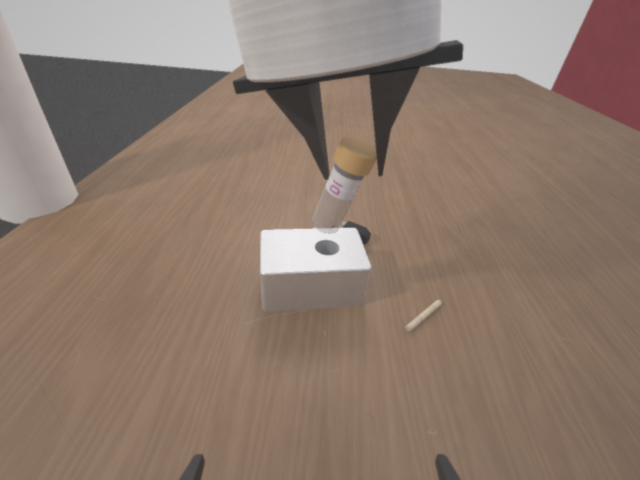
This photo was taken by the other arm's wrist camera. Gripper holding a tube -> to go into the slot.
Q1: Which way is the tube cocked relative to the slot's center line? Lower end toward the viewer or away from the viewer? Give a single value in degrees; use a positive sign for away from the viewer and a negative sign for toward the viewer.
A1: 3
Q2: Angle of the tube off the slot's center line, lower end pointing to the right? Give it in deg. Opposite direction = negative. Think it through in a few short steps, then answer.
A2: Lower end at x=324, y=224
50 mm back along its center line: x=357, y=152
If it were straight, that would be at x=332, y=145
The difference has a component of 25.3 px to the right
At about 1.96 px/mm, that's 25.3 / 1.96 = 12.9 mm
Its top leans asin(12.9 / 50) = 15° that way, so its lower end points to the left
Answer: -15
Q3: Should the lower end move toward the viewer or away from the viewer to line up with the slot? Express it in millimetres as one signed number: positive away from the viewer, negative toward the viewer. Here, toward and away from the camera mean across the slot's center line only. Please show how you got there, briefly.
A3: Lower end at x=324, y=224, slot at x=327, y=247
Gap along the axis ≈ 32.6 mm
Pushed straight in, it lands at x=321, y=264
Its miss has a component of 18.1 px toward the viewer
Scale that way ≈ 0.93 px/mm
Offset = 18.1 / 0.93 = 19.5 mm
Answer: 19.5
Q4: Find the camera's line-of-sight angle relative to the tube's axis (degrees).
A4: 53°
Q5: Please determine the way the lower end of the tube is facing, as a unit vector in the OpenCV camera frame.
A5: [-0.32, 0.70, 0.64]
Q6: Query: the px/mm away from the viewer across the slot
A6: 0.9
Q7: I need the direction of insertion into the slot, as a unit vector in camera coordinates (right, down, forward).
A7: [-0.07, 0.79, 0.61]
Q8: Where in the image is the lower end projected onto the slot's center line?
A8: x=331, y=208
